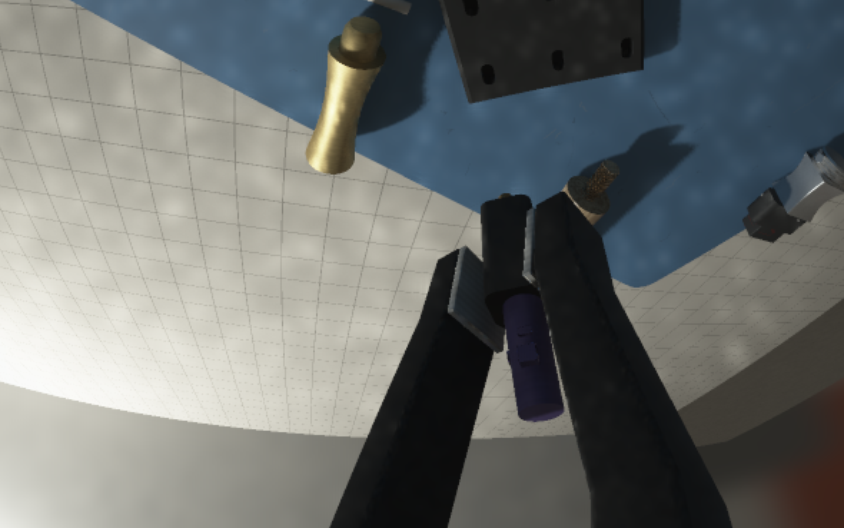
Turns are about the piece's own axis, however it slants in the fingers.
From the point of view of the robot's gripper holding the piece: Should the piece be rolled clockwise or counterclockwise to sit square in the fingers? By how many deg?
26° counterclockwise

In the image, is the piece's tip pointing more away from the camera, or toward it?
Away
